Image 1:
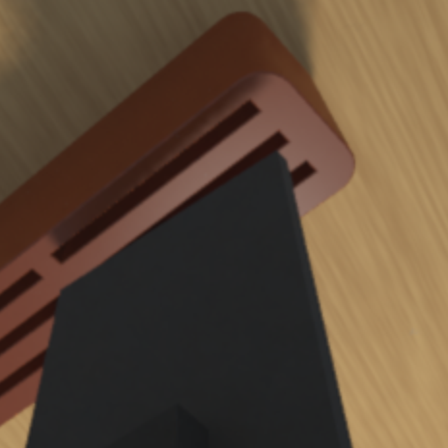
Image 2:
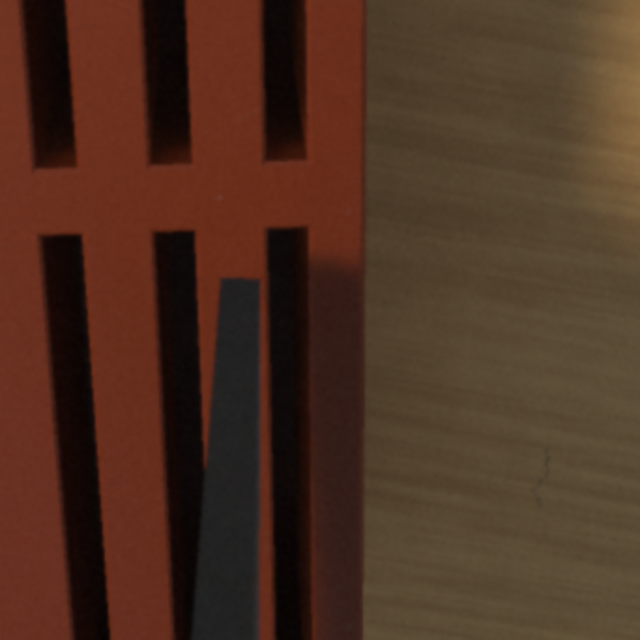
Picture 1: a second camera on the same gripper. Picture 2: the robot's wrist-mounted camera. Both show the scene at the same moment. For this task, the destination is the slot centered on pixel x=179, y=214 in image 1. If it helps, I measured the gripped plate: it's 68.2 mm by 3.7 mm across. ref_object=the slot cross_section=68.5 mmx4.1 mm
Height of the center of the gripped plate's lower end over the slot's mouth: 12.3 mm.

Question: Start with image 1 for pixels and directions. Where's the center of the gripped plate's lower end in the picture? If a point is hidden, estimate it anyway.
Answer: [165, 229]
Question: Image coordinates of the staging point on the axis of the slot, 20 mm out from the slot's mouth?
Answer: [181, 263]
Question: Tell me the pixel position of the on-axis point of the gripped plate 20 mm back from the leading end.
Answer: [163, 290]
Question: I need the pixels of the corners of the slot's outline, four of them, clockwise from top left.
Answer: [79, 280], [278, 131], [289, 142], [90, 288]
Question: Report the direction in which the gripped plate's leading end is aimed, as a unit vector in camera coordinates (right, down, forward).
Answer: [0.05, -0.48, 0.88]
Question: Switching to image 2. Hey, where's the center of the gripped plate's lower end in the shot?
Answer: [240, 592]
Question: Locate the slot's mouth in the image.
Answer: [187, 521]
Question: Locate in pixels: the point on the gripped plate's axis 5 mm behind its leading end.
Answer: [240, 621]
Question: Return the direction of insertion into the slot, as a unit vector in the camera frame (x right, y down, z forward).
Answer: [0.01, -0.40, 0.92]
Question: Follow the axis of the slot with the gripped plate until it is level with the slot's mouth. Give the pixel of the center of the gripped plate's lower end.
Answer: [238, 521]
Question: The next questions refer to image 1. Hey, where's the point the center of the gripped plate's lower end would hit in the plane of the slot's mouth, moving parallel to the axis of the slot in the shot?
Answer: [165, 201]
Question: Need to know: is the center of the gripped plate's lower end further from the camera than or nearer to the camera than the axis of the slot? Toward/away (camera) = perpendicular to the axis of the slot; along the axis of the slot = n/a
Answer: nearer
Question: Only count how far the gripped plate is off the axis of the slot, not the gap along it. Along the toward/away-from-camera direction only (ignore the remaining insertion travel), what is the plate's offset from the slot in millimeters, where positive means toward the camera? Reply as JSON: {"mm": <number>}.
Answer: {"mm": 4.3}
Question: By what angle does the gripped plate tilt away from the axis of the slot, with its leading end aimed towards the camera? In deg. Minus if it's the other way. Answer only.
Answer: 5
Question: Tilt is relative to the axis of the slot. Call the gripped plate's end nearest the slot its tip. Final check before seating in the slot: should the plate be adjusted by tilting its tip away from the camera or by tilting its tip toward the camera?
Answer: It should be adjusted by tilting its tip 5° away from the camera.
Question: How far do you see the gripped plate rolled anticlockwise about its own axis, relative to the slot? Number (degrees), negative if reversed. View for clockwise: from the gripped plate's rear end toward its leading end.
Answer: -1
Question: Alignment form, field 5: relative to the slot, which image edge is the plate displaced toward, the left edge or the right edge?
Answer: Left edge
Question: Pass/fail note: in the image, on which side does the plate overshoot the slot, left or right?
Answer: Left
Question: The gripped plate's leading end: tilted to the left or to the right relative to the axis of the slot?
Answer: right
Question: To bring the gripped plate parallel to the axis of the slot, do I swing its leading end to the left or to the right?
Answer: left
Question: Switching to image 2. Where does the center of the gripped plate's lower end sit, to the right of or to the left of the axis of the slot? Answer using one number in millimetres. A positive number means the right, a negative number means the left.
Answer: 5.5
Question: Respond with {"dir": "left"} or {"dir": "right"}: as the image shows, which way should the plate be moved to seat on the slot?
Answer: {"dir": "left"}
